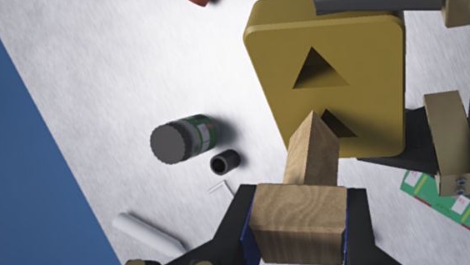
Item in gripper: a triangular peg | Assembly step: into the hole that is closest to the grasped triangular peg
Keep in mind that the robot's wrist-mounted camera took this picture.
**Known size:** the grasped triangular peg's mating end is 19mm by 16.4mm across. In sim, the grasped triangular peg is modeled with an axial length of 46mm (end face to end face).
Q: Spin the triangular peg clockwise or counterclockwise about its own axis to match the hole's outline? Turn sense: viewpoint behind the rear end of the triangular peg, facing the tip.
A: counterclockwise
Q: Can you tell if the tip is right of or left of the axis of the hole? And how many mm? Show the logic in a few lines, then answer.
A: Tip at [314, 128], hole at [330, 128]
Gap along the axis ≈ 2.5 mm
Pushed straight in, it lands at [315, 123]
Its miss has a component of 16.0 px left
Scale that way ≈ 2.65 px/mm
Offset = 16.0 / 2.65 = 6.0 mm
Answer: left, 6.0 mm
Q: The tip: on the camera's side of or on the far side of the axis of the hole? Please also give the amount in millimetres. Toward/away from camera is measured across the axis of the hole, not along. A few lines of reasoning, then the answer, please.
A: Tip at [314, 128], hole at [330, 128]
Gap along the axis ≈ 2.5 mm
Pushed straight in, it lands at [315, 123]
Its miss has a component of 4.2 px towards the camera
Scale that way ≈ 1.69 px/mm
Offset = 4.2 / 1.69 = 2.5 mm
Answer: camera's side, 2.5 mm
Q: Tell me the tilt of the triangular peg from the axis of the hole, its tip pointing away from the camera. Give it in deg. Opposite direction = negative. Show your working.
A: Tip at [314, 128]
30 mm back along its center line: [305, 199]
If it were straight, that would be at [306, 200]
The difference has a component of 0.9 px towards the camera
At about 1.52 px/mm, that's 0.9 / 1.52 = 0.6 mm
Its rear end leans asin(0.6 / 30) = 1° that way, so its tip points away from the camera
Answer: 1
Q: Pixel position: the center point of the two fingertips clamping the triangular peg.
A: [304, 212]
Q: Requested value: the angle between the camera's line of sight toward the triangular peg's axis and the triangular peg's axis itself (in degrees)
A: 50 degrees
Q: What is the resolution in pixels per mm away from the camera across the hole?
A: 1.7
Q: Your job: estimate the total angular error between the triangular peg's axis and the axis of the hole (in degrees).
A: 1 degree
